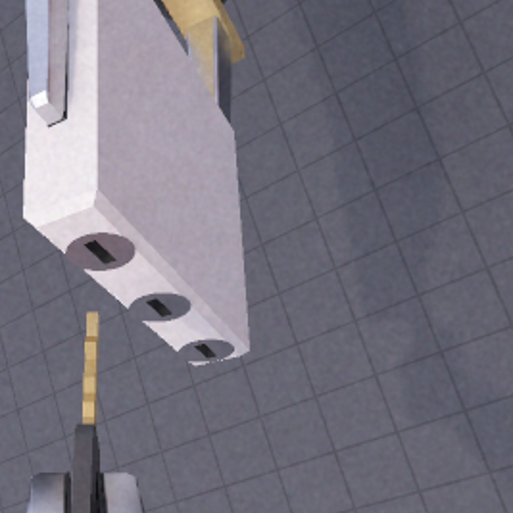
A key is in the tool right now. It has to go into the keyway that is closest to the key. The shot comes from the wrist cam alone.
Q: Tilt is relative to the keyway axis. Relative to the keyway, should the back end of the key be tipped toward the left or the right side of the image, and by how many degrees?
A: Toward the right side, 2 degrees
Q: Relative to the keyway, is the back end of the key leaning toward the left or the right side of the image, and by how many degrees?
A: Toward the left side, 2 degrees
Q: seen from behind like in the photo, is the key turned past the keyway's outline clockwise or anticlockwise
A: clockwise
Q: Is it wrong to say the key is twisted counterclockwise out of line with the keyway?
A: Yes
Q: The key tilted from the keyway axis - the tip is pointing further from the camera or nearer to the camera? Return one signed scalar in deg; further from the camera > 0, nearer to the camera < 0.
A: -1
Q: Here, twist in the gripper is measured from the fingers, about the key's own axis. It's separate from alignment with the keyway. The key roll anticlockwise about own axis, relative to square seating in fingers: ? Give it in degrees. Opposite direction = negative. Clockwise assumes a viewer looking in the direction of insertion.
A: +6
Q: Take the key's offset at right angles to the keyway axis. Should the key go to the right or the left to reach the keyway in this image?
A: The right
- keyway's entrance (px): (100, 252)
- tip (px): (92, 314)
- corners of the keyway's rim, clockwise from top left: (83, 244), (95, 239), (117, 260), (104, 264)
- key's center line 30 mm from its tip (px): (88, 458)
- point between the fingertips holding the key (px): (83, 479)
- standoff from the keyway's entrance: 13.6 mm
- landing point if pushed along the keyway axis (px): (93, 255)
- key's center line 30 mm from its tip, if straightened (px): (92, 458)
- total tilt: 2°
